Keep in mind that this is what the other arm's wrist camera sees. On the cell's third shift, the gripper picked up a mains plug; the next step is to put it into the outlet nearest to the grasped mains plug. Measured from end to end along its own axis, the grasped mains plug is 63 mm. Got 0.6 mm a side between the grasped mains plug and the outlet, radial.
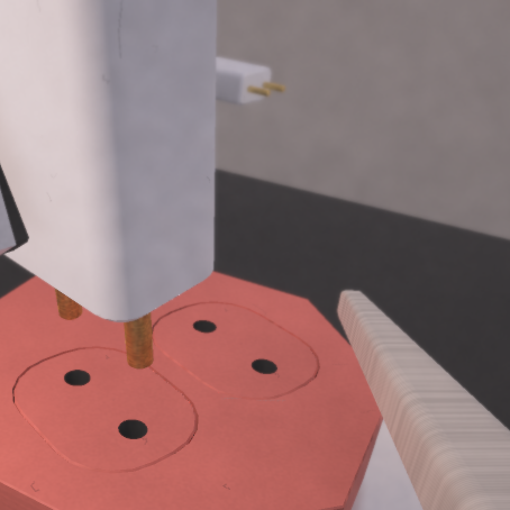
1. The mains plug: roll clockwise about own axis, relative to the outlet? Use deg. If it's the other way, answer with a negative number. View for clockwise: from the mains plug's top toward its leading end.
-4
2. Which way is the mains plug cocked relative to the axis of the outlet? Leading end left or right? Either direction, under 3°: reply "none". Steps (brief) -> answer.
Leading end at (104, 337)
50 mm back along its center line: (68, 34)
If it were straight, that would be at (112, 26)
The difference has a component of 42.6 px left
At about 7.65 px/mm, that's 42.6 / 7.65 = 5.6 mm
Its top leans asin(5.6 / 50) = 6° that way, so its leading end points right
=> Right
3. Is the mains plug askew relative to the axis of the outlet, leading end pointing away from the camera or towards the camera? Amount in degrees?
Away, 5°
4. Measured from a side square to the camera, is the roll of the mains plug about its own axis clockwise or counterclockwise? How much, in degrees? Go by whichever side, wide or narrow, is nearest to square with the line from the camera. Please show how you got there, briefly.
Across its leading end, its midline runs from (94, 342) to (113, 331)
Square to the camera, that would run from (92, 338) to (115, 335)
So it's rolled about 35° counterclockwise
=> Counterclockwise, 35°
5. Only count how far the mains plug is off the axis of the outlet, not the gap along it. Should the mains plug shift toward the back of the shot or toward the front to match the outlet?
Toward the back
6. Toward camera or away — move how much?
5.9 mm away from the camera.
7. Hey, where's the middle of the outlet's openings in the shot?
(103, 402)
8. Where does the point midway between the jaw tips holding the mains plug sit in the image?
(92, 224)
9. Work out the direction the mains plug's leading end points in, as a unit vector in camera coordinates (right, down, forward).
[0.07, 0.79, 0.61]
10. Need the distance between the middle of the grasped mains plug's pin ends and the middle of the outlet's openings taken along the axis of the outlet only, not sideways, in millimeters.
19.4 mm
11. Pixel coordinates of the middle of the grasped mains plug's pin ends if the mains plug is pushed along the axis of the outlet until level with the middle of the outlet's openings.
(101, 421)
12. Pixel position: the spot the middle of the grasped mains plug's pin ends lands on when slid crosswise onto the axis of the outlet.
(106, 319)
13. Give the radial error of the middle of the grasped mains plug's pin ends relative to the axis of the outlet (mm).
5.9 mm
